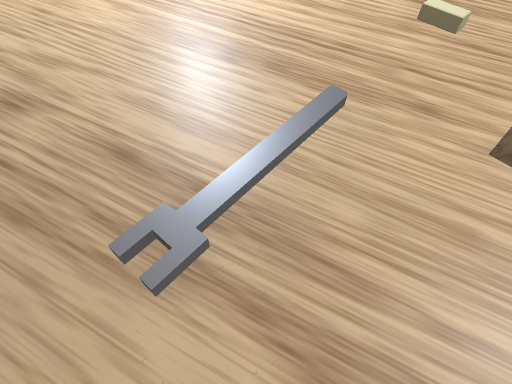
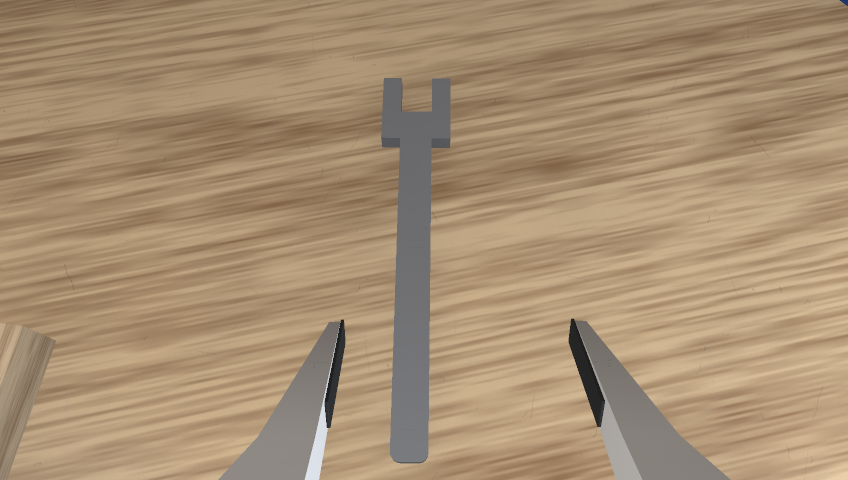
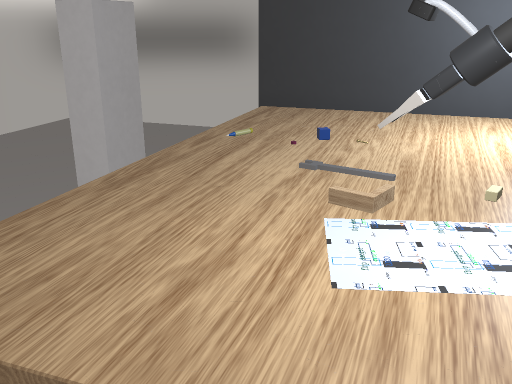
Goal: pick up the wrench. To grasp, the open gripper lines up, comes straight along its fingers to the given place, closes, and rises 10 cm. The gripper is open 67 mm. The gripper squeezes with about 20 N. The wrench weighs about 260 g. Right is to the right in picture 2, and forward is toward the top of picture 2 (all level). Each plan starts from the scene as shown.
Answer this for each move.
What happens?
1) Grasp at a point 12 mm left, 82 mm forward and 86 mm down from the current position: The fingers miss it, and close on air.
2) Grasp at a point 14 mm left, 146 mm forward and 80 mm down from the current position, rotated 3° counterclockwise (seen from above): The fingers miss it, and close on air.
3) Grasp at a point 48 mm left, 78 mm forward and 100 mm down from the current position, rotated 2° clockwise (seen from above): A finger hits the wrench on the way in.
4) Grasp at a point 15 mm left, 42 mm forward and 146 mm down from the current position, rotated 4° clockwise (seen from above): A finger hits the table on the way in.
